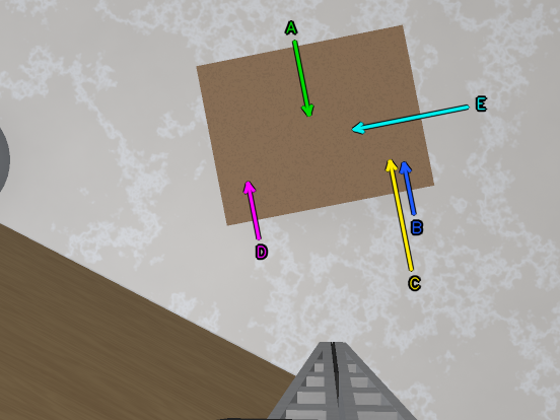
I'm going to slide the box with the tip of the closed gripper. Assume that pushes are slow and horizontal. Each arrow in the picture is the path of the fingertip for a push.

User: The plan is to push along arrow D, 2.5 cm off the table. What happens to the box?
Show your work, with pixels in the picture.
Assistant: The push goes from (258, 238) to (248, 183).
In the picture, it goes mostly up.
The center of mass is at (314, 137).
The push's line passes left of the center of mass.
Pushing up, left of the center of mass, turns it clockwise.
Answer: It slides, and turns clockwise by about 20° (seen from above).
